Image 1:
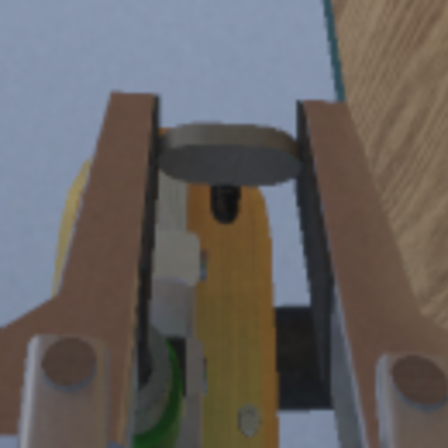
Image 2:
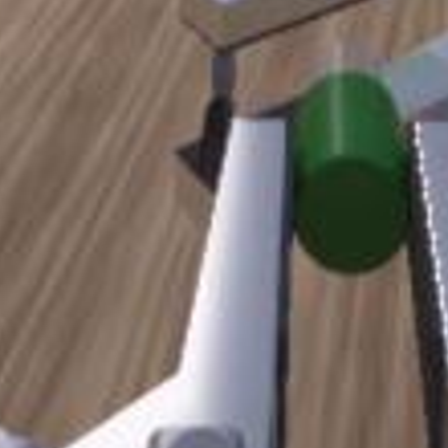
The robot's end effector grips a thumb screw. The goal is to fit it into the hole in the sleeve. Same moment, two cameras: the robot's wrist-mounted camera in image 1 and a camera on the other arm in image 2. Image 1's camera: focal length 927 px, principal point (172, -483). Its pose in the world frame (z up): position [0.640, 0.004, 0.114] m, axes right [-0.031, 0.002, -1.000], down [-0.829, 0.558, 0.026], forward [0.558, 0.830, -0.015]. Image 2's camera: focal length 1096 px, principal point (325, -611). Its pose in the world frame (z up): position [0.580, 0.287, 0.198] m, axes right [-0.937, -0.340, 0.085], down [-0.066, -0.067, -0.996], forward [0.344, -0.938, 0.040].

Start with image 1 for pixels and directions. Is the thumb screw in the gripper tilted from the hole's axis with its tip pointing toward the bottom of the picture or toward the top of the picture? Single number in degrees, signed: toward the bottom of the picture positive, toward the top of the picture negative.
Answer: 0.0

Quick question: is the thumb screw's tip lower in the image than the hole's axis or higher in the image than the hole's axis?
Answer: Higher

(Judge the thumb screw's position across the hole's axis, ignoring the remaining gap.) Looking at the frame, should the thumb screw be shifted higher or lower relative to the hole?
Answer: Lower

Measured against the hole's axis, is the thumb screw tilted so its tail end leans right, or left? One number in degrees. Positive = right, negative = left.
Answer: 0.0

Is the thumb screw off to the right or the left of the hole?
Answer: It's off to the right.

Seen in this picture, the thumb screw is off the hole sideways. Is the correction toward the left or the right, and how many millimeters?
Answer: Toward the left, 12 mm

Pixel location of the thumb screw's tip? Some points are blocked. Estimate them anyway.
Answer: (224, 207)

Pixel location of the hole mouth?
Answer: (132, 365)

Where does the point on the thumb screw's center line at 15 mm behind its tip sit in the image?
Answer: (228, 162)

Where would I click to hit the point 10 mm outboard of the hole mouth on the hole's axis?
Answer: (130, 340)

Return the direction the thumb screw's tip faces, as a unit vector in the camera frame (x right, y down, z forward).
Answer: [0.00, 0.81, 0.58]

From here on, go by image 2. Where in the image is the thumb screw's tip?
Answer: (211, 166)

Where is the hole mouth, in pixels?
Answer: (345, 78)

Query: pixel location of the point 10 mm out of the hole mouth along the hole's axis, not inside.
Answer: (343, 34)

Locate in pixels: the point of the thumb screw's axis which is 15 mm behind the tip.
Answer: (222, 93)

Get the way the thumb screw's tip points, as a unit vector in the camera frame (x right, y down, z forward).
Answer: [0.01, -0.05, -1.00]

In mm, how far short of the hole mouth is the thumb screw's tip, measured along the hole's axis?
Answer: 1 mm

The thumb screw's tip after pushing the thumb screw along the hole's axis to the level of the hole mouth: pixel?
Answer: (211, 171)

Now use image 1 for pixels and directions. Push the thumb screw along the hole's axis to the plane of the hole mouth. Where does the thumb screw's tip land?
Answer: (224, 210)

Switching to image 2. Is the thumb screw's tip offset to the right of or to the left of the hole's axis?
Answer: Left

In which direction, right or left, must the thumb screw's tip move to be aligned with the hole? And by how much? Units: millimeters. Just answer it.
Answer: 16 mm right
